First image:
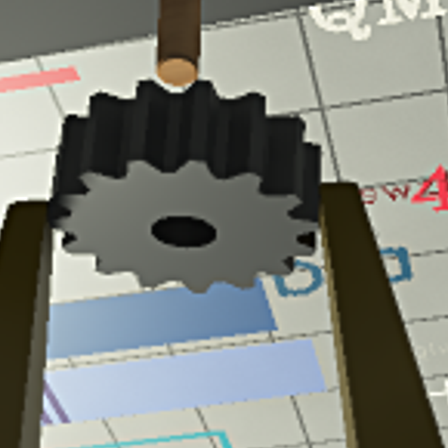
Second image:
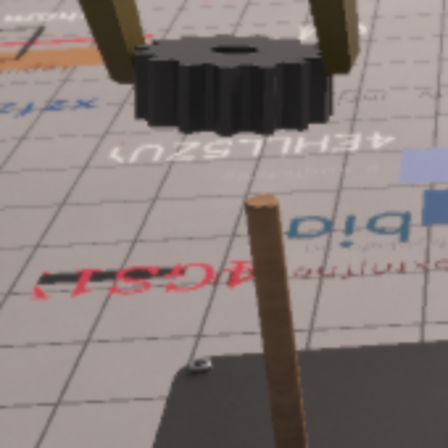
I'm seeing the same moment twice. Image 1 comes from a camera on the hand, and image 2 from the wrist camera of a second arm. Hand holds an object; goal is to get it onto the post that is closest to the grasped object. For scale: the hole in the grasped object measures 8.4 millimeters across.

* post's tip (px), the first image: (177, 72)
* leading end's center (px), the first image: (190, 154)
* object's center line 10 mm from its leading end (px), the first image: (184, 221)
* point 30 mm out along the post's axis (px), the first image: (170, 239)
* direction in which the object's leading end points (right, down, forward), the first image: [0.04, -0.87, 0.48]
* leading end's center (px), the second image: (234, 114)
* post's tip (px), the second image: (261, 200)
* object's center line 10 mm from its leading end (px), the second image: (234, 58)
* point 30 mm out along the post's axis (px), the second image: (242, 43)
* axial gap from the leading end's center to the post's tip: 17.4 mm
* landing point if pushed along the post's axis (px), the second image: (245, 204)
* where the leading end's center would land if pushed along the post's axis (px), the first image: (193, 62)
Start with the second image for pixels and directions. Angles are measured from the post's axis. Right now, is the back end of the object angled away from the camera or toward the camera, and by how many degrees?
Away from the camera, 8 degrees
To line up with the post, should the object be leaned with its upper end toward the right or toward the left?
Its upper end should be leaned toward the left.
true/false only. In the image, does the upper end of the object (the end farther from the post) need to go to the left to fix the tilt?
true
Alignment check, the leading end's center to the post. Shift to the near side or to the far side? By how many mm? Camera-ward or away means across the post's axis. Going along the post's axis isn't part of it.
far side, 0.9 mm
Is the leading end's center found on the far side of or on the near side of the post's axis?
near side
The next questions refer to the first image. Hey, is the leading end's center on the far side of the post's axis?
no
